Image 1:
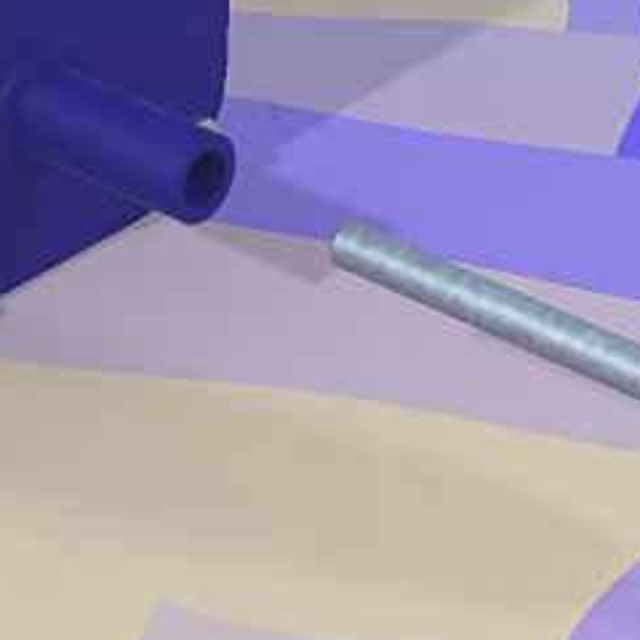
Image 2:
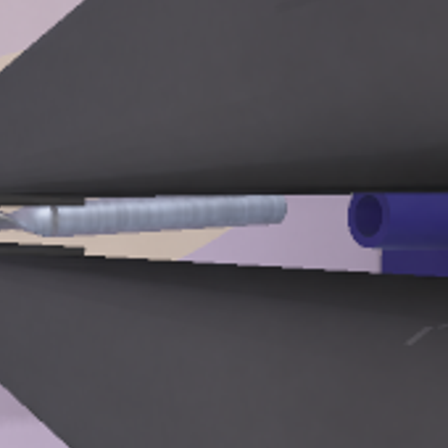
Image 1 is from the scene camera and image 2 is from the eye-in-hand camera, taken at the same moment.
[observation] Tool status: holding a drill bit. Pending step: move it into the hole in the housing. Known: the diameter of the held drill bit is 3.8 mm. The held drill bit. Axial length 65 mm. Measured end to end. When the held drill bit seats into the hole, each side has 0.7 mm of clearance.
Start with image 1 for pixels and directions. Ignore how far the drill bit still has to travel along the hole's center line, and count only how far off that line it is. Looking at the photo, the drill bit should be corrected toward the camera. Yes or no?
No
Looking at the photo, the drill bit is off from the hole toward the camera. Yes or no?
Yes
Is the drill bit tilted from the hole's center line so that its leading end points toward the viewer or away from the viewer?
Toward
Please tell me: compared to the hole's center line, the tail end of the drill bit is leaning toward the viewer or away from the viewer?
Away
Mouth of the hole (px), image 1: (204, 179)
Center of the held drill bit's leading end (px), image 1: (340, 241)
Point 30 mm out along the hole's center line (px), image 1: (508, 313)
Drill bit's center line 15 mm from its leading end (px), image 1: (504, 313)
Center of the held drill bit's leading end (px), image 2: (279, 207)
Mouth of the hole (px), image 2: (368, 216)
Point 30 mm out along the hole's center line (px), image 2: (164, 209)
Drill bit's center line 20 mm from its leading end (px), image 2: (126, 215)
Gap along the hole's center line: 14.5 mm
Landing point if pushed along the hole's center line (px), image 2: (370, 210)
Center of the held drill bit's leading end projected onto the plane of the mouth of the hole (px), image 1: (199, 179)
